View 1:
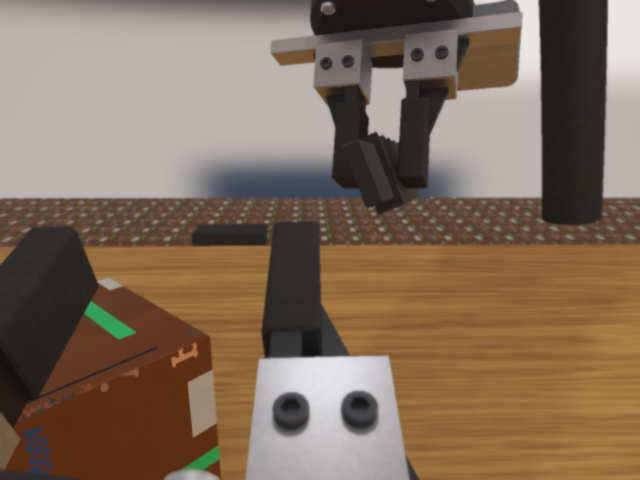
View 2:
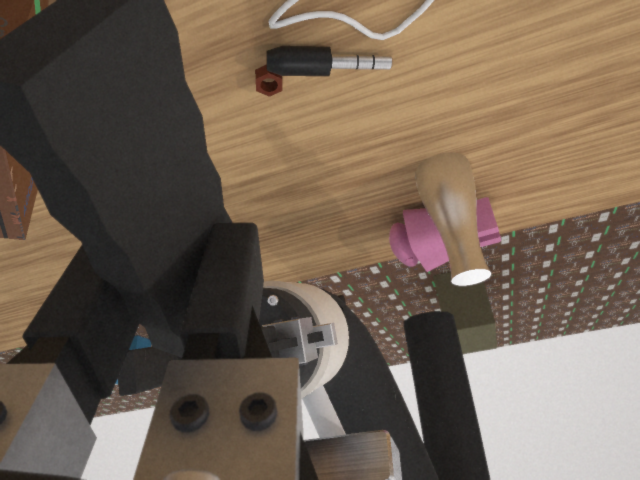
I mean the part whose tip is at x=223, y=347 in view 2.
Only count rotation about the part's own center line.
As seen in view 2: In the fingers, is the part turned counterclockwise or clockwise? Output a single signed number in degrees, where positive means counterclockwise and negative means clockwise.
-21
